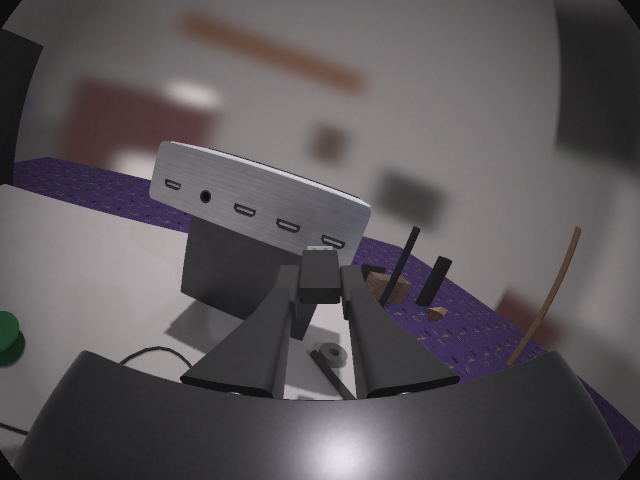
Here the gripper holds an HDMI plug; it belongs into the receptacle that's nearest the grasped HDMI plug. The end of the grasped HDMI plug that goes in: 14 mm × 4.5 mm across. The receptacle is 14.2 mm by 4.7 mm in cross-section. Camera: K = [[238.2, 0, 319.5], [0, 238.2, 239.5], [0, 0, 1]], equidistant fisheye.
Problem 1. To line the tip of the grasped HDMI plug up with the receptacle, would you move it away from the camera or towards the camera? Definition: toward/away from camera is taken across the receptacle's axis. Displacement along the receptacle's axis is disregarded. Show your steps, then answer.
Leading end at (319, 249), receptacle at (332, 242)
Gap along the axis ≈ 7.0 mm
Pushed straight in, it lands at (320, 246)
Its miss has a component of 4.2 px away from the camera
Scale that way ≈ 1.61 px/mm
Offset = 4.2 / 1.61 = 2.6 mm
Answer: Towards
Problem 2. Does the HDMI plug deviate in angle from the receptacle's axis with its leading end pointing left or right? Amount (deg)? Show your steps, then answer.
Leading end at (319, 249)
30 mm back along its center line: (319, 278)
If it were straight, that would be at (317, 267)
The difference has a component of 3.2 px right
At about 2.18 px/mm, that's 3.2 / 2.18 = 1.5 mm
Its rear end leans asin(1.5 / 30) = 3° that way, so its leading end points left
Answer: 3 deg left
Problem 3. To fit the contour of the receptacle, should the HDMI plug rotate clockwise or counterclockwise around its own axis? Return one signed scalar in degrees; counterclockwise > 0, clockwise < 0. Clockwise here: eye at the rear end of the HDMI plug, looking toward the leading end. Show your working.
Across its leading end, its midline runs from (307, 249) to (332, 249)
Matched to the receptacle, that would run from (308, 245) to (331, 252)
So it's rolled about 20° counterclockwise
Answer: -20
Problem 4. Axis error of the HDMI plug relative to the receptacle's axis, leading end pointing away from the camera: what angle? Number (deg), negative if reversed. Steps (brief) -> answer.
If it were straight, the HDMI plug would be seen about 16° from end-on
It's seen about 27° from end-on
Its rear end leans 27 - 16 = 11° away from the camera, so its leading end points towards the camera
Answer: -11
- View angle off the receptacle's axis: 15 deg
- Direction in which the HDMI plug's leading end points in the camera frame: [0.00, -0.41, 0.91]
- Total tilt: 11 deg
